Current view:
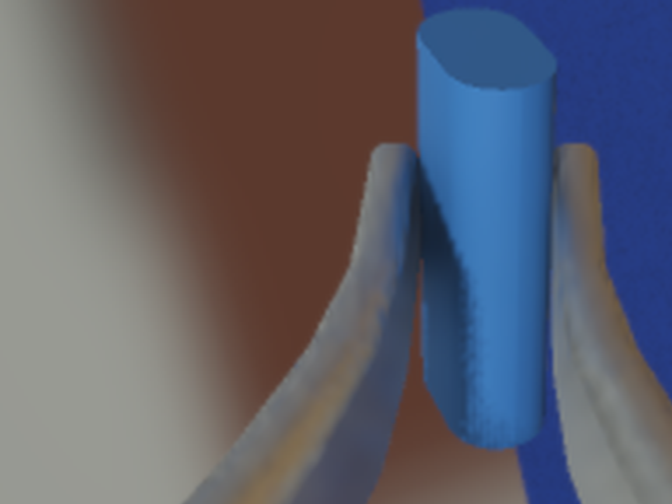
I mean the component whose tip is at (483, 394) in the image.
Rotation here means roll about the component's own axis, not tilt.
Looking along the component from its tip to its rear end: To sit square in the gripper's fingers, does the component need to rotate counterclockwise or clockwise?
counterclockwise

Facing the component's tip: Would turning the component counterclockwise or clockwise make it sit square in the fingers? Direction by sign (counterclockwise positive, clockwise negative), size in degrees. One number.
+23

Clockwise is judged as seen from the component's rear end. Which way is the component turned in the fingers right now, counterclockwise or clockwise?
counterclockwise

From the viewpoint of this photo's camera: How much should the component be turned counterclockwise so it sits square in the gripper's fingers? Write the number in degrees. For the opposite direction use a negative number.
-23
